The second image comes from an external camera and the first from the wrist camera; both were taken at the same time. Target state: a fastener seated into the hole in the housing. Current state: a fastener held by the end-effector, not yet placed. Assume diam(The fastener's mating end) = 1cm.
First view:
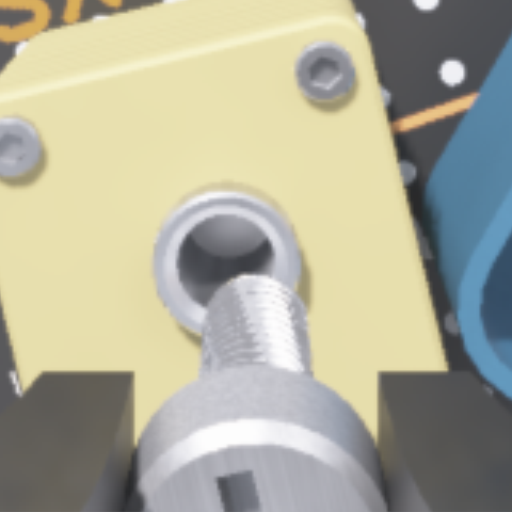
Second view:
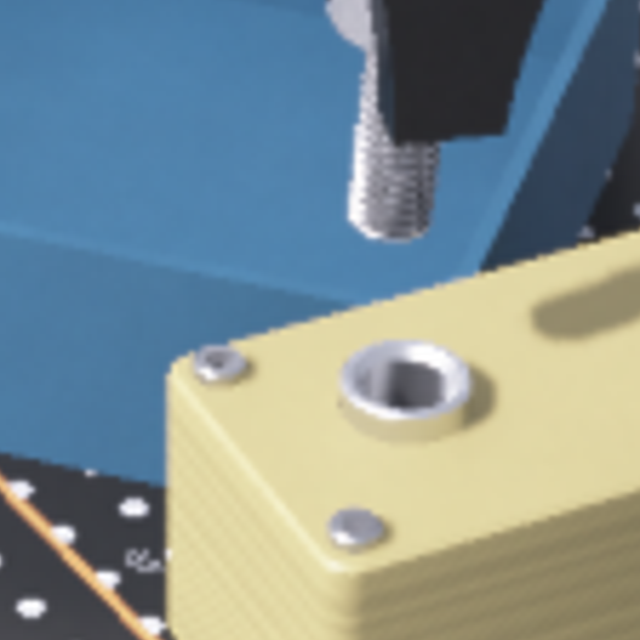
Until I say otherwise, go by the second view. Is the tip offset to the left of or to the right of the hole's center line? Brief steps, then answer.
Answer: Tip at (390, 219), hole at (406, 376)
Gap along the axis ≈ 20.4 mm
Pushed straight in, it lands at (384, 362)
Its miss has a component of 23.0 px left
Scale that way ≈ 8.37 px/mm
Offset = 23.0 / 8.37 = 2.7 mm
Answer: Left
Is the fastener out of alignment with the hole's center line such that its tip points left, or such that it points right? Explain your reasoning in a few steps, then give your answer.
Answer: Tip at (390, 219)
10 mm back along its center line: (398, 145)
If it were straight, that would be at (393, 146)
The difference has a component of 5.5 px right
At about 8.72 px/mm, that's 5.5 / 8.72 = 0.6 mm
Its tail end leans asin(0.6 / 10) = 3° that way, so its tip points left
Answer: Left
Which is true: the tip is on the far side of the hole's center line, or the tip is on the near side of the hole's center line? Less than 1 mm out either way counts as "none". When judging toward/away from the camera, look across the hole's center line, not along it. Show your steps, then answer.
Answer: The second view: tip at (390, 219), hole at (406, 376)
The first view: tip at (255, 323), hole at (226, 267)
Let g be the gap along the axis, d the offset away from the second view's camera, and s the offset to the right in the second view
s ≈ -2.8 mm
In the second view it looks 18.0 mm out along the axis: 0.81 g + 0.59 d = 18.0
In the first view it looks 3.0 mm across the axis (right is positive): 0.98 d - 0.22 s = 3.0
Solving: g = 20.5 mm, d = 2.4 mm
Answer: Far side
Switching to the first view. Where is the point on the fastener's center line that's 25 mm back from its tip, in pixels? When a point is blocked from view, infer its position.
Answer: (255, 476)
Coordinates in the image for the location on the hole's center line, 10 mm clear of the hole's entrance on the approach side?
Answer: (223, 302)
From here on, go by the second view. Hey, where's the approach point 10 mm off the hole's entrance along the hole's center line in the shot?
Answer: (409, 307)
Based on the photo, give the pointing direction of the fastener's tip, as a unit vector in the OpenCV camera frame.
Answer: [-0.12, 0.70, 0.71]
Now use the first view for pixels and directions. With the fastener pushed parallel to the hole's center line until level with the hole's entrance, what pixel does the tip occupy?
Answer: (255, 249)
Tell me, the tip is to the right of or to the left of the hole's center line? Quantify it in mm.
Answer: Right, 3.1 mm
